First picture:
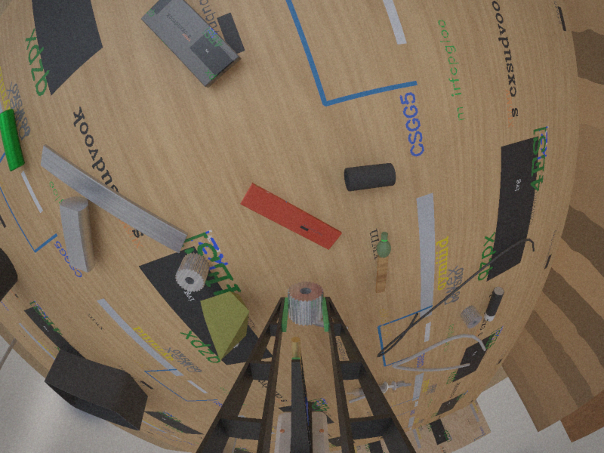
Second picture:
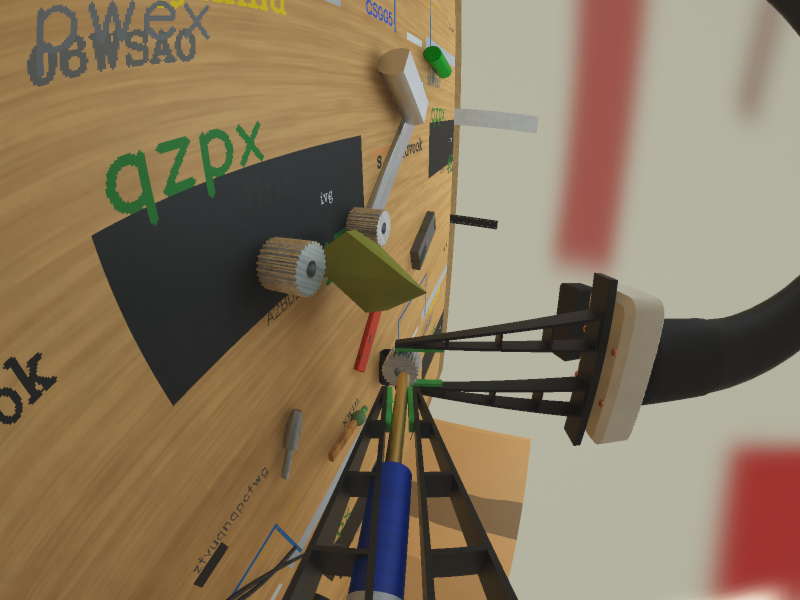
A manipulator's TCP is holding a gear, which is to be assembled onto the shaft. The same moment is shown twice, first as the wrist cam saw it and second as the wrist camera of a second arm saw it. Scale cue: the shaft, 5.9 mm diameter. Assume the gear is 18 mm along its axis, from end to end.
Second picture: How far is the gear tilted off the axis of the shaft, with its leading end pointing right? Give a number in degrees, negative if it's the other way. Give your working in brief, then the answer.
Leading end at [399, 372]
10 mm back along its center line: [402, 364]
If it were straight, that would be at [401, 364]
The difference has a component of 1.8 px right
At about 1.7 px/mm, that's 1.8 / 1.7 = 1.1 mm
Its back end leans asin(1.1 / 10) = 6° that way, so its leading end points left
Final answer: -6

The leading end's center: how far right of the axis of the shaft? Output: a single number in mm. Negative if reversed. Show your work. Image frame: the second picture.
Leading end at [399, 372], shaft at [403, 377]
Gap along the axis ≈ 17.8 mm
Pushed straight on, it lands at [397, 388]
Its miss has a component of 4.6 px left
Scale that way ≈ 1.96 px/mm
Offset = 4.6 / 1.96 = 2.3 mm
Final answer: -2.3

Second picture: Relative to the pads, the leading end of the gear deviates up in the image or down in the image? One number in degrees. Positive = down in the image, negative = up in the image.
0

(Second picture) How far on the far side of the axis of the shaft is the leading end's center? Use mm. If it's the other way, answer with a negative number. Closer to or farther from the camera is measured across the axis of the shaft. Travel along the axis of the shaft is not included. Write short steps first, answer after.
The second picture: leading end at [399, 372], shaft at [403, 377]
The first picture: leading end at [305, 314], shaft at [295, 339]
Let g be the gap along the axis, d the offset away from the second picture's camera, and s the offset to the right in the second picture
s ≈ -2.3 mm
In the second picture it looks 2.5 mm out along the axis: 0.49 g - 0.87 d - 0.01 s = 2.5
In the first picture it looks 15.3 mm out along the axis: 0.77 g + 0.03 d - 0.64 s = 15.3
Solving: g = 17.7 mm, d = 7.1 mm
Final answer: 7.1

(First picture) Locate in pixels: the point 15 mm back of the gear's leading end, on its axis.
[305, 295]

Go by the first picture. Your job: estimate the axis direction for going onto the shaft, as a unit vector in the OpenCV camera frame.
[0.03, 0.97, 0.25]

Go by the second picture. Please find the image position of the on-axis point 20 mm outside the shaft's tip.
[405, 359]

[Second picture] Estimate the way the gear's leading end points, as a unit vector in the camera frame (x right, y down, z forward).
[-0.17, 0.26, -0.95]

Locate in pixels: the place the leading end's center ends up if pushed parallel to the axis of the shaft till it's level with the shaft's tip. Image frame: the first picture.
[306, 336]

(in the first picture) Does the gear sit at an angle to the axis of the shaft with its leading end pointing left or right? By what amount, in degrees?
left, 1°
